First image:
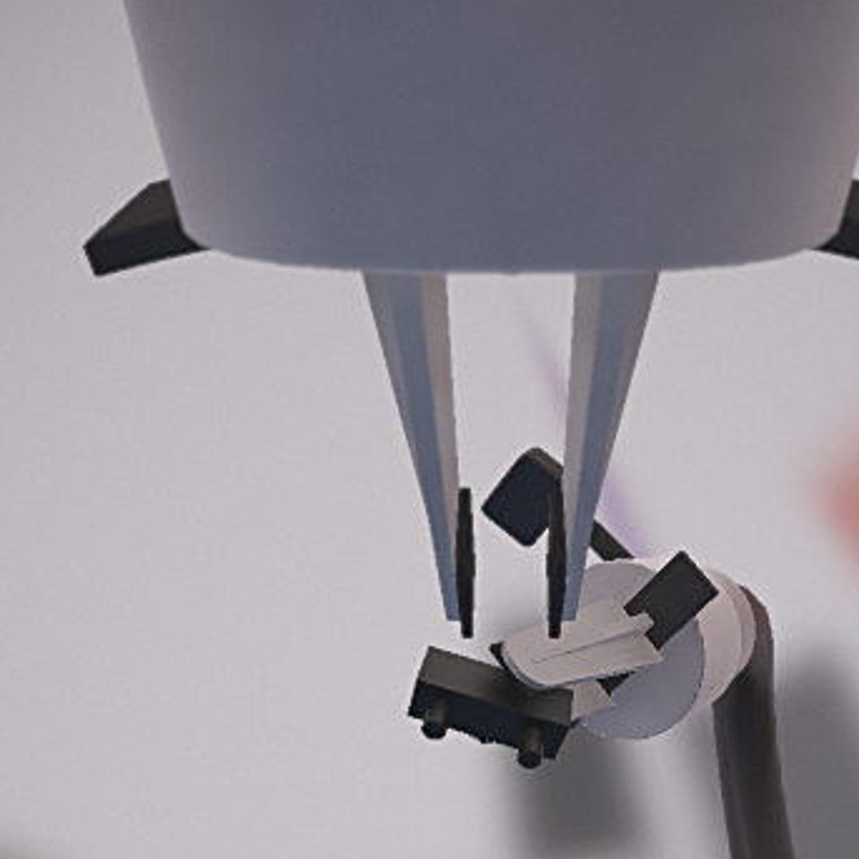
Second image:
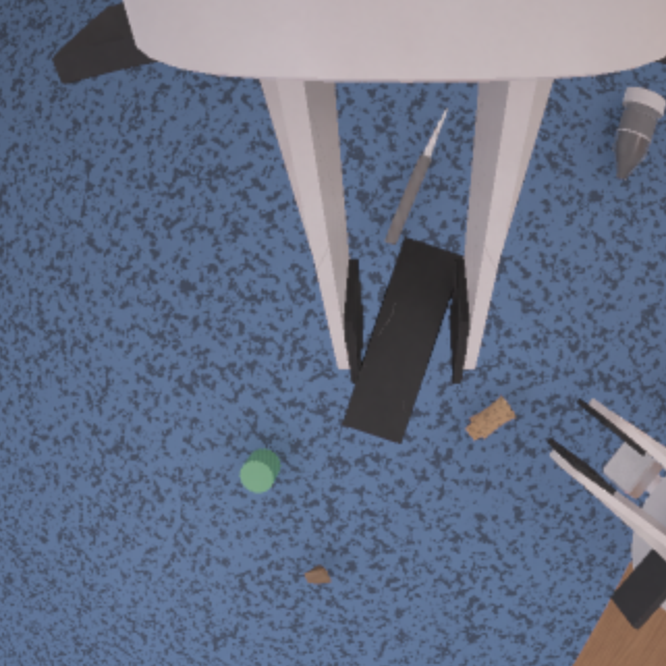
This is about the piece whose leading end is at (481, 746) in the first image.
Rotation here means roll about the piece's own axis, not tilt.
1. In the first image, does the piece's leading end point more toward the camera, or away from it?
toward

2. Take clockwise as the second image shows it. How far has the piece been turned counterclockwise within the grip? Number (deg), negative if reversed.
-18
